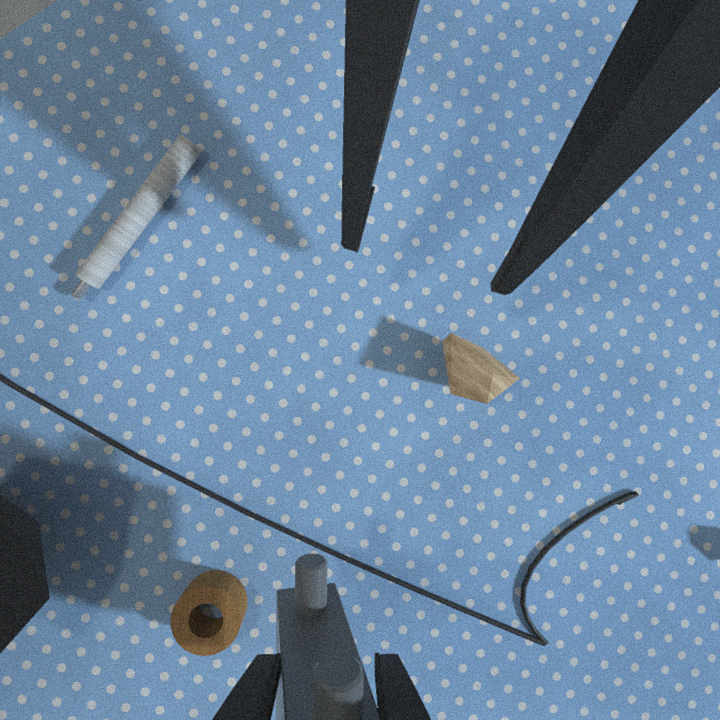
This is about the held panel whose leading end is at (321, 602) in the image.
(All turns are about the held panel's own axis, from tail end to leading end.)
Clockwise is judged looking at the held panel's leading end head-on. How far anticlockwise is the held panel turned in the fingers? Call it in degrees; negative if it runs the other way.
+12

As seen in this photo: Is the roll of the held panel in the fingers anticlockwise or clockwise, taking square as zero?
Anticlockwise
